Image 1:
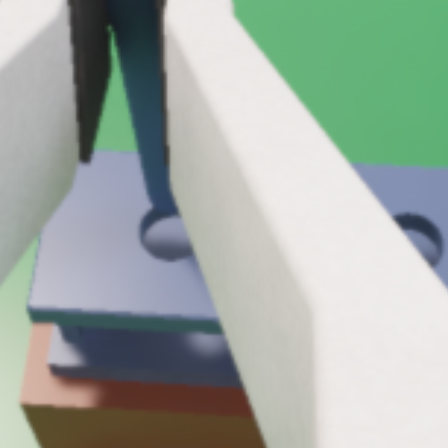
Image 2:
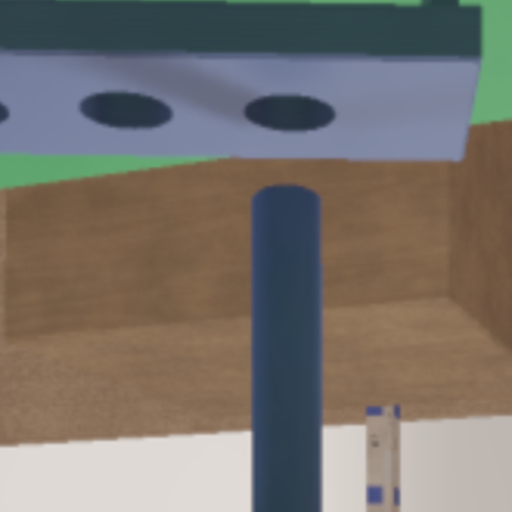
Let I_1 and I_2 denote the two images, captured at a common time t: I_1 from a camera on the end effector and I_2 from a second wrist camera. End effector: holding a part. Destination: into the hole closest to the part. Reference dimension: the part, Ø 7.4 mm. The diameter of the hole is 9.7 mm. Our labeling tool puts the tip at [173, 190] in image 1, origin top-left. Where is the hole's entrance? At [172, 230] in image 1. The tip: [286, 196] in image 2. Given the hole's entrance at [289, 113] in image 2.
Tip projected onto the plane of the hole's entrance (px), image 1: [176, 216]
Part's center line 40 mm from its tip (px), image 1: [146, 40]
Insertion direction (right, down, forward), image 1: [0.02, 0.60, 0.80]
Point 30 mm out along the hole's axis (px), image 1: [157, 124]

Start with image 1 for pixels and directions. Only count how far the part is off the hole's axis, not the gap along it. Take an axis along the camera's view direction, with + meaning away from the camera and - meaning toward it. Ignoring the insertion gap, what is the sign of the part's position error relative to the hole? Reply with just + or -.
+

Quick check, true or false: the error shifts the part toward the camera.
False

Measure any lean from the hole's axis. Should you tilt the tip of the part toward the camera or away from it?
toward
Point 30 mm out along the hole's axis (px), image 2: [288, 398]
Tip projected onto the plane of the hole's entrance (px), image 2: [287, 122]
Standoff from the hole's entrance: 8 mm
